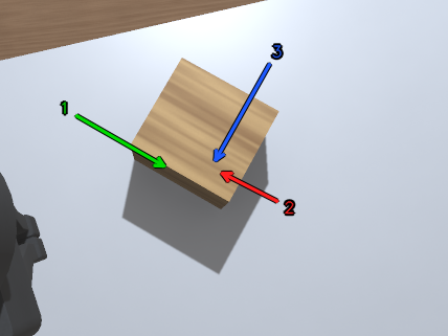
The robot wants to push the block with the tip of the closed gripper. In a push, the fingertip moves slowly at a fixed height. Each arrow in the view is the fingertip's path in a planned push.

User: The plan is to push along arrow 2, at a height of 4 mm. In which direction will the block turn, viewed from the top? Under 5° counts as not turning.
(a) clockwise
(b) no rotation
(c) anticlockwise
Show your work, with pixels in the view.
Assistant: The push goes from (276, 201) to (222, 173).
In the view, it goes mostly left.
The center of mass is at (202, 136). Projected to the push's height, it's at (200, 143).
The push's line passes below the center of mass.
Pushing left, below the center of mass, turns it clockwise.
Answer: a
